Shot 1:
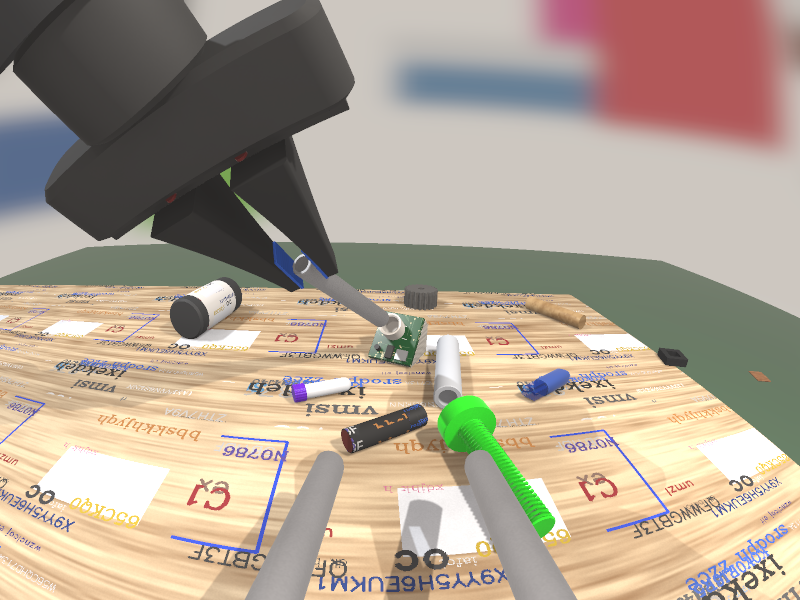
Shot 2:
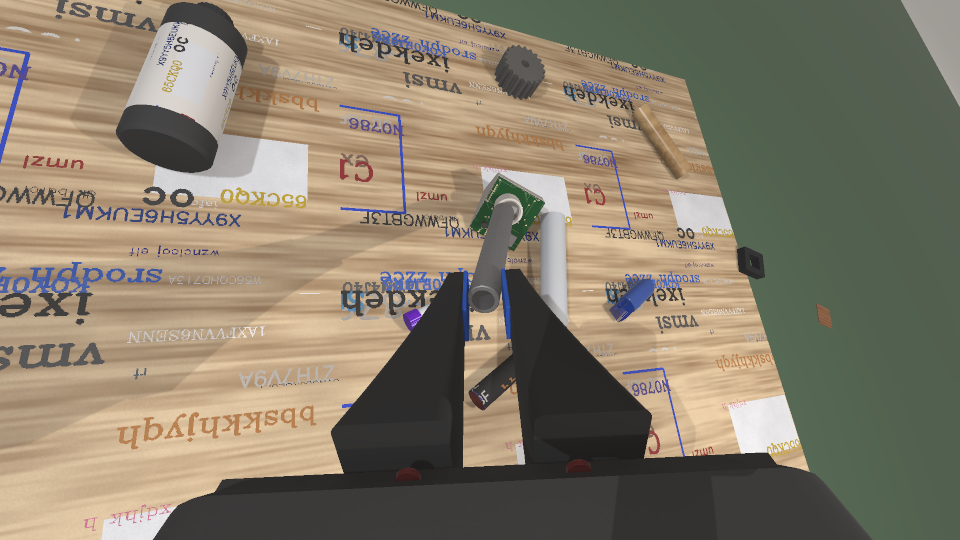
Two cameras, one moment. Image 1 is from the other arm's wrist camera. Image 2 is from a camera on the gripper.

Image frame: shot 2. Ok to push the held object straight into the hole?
No. Swing the held object's back end 9° right, pivoting on its leading end. Shift the held object 0.003 m right and 0.003 m away from the camera. Then push it straight in.
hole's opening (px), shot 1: [389, 323]
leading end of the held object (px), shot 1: [380, 318]
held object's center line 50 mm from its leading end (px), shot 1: [348, 296]
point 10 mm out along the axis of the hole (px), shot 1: [386, 318]
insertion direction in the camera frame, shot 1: [0.27, 0.43, 0.86]
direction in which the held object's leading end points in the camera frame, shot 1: [0.40, 0.34, 0.85]
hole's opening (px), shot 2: [508, 212]
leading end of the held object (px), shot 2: [503, 212]
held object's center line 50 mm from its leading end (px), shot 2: [495, 246]
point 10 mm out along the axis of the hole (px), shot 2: [510, 216]
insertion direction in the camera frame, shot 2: [-0.02, -0.44, 0.90]
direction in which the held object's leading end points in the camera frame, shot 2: [0.13, -0.48, 0.87]
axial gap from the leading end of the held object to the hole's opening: 0.008 m
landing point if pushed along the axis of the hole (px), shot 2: [502, 208]
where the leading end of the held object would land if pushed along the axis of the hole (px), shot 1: [384, 322]
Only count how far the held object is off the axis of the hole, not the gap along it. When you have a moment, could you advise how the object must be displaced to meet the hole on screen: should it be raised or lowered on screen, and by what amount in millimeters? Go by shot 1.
Lowered, 1 mm
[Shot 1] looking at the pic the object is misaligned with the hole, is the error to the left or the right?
to the left
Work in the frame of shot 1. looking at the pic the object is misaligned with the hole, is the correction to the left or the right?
to the right
